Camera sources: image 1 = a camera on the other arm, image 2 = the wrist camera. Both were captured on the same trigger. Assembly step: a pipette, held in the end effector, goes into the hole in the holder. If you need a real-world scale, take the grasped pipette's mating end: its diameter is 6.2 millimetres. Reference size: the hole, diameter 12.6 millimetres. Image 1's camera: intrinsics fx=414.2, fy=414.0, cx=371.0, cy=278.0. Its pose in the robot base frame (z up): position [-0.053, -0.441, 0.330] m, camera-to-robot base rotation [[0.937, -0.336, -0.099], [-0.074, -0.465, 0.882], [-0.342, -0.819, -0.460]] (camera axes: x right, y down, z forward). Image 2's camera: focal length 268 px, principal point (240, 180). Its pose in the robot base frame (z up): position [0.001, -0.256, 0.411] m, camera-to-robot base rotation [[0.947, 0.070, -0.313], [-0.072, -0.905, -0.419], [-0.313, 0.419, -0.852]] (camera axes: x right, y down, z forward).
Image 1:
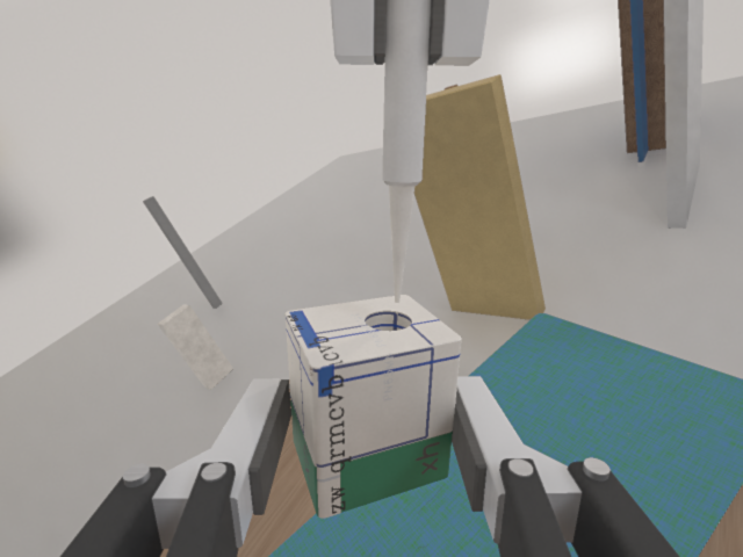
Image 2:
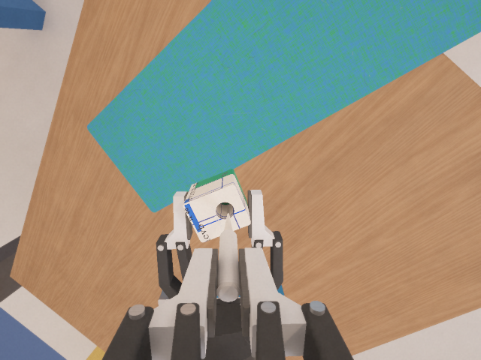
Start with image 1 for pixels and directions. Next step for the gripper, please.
It's lined up and straight, so push it straight in.

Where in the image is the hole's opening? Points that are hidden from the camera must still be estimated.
(388, 320)

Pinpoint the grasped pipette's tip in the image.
(397, 302)

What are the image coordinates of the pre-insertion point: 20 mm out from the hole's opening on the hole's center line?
(390, 247)

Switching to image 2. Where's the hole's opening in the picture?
(225, 210)

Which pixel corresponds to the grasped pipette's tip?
(228, 214)

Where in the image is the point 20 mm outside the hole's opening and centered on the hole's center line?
(224, 224)

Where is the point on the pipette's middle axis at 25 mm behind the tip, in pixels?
(228, 231)

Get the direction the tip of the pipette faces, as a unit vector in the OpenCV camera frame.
[-0.04, -0.28, 0.96]

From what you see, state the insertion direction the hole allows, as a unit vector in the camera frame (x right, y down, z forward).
[-0.04, -0.28, 0.96]

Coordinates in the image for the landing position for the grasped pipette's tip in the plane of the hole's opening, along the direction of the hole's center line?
(228, 210)

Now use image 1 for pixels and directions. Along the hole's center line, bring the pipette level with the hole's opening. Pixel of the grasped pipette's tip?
(396, 320)

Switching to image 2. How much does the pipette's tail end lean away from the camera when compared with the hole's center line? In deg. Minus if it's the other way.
0
